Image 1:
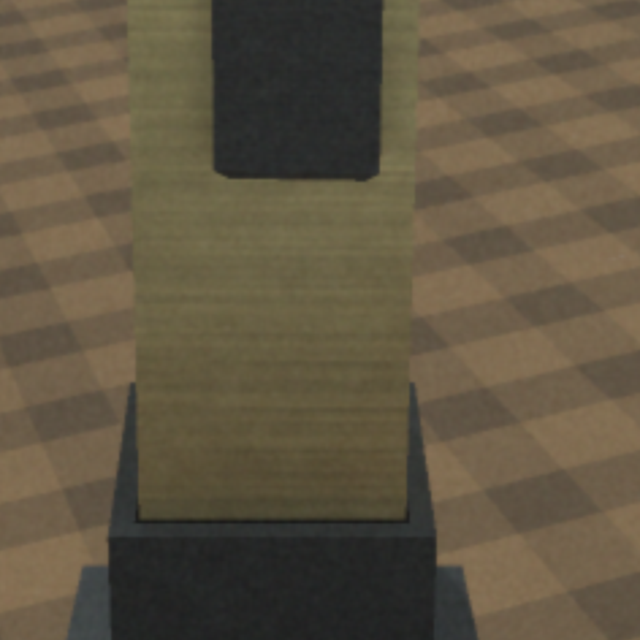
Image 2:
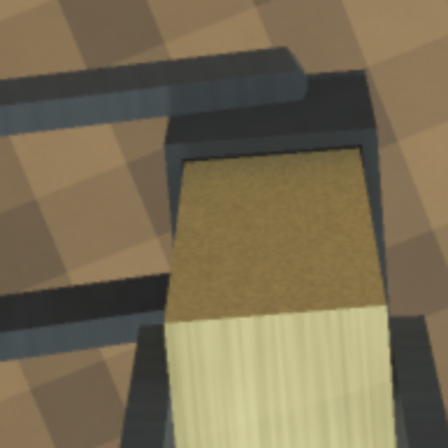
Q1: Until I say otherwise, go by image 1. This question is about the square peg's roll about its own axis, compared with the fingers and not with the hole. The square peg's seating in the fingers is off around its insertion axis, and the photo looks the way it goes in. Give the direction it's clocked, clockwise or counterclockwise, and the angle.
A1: counterclockwise, 3°
